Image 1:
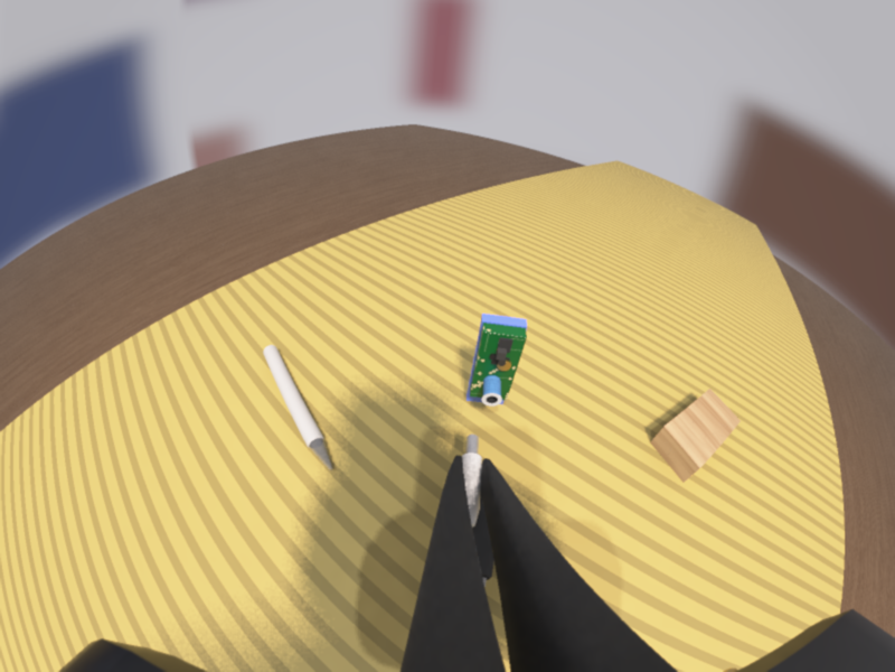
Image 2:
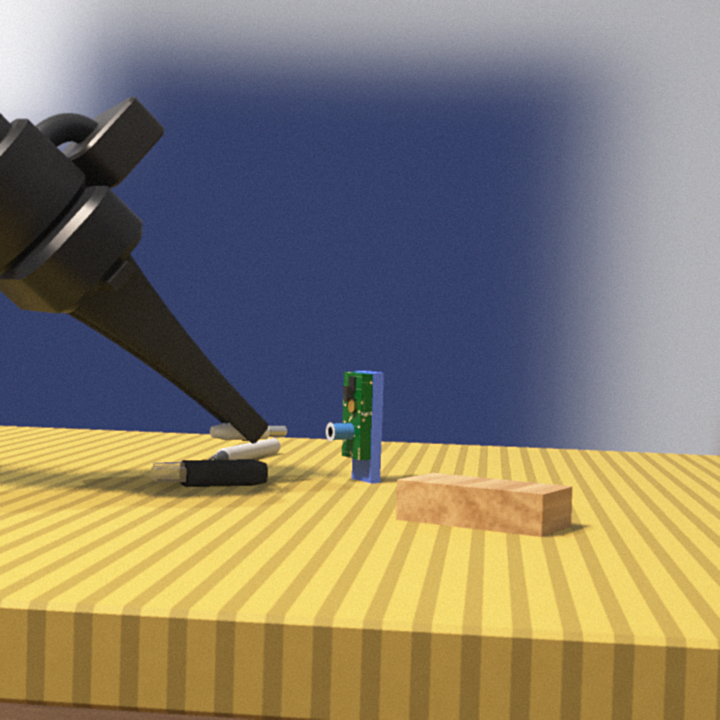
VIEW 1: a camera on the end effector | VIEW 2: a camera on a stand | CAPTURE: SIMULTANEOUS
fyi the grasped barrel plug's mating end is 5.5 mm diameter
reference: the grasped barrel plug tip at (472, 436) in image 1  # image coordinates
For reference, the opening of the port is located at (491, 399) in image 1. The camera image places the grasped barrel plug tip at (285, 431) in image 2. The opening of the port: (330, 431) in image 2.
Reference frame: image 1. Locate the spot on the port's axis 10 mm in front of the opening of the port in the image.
(491, 416)
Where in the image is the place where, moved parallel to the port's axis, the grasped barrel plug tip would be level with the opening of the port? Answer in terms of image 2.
(323, 430)
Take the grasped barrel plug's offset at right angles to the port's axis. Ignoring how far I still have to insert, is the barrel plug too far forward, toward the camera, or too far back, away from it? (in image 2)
It's too far back.
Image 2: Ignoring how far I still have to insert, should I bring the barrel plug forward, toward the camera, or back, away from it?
I should bring it forward.
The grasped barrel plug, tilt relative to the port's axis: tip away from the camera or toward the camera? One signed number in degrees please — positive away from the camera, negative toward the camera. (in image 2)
0
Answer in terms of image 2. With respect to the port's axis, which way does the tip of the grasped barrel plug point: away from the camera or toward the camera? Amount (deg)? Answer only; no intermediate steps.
0°
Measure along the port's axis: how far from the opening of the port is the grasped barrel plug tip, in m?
0.0221 m
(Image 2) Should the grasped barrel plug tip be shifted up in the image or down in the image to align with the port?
Down
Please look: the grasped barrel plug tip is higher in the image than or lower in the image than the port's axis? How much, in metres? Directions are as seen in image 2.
Higher, 0.0008 m
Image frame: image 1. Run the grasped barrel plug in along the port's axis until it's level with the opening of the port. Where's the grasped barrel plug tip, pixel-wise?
(474, 397)
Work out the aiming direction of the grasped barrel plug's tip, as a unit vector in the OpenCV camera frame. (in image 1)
[0.09, -0.65, 0.75]
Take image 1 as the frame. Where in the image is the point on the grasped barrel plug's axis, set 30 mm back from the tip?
(469, 499)
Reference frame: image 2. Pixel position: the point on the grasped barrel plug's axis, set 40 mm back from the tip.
(213, 431)
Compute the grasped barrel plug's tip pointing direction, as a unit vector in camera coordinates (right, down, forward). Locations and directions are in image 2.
[0.88, 0.01, 0.48]
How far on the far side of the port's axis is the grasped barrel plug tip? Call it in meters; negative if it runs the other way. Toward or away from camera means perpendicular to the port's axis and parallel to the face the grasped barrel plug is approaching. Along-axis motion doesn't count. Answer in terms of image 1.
-0.0012
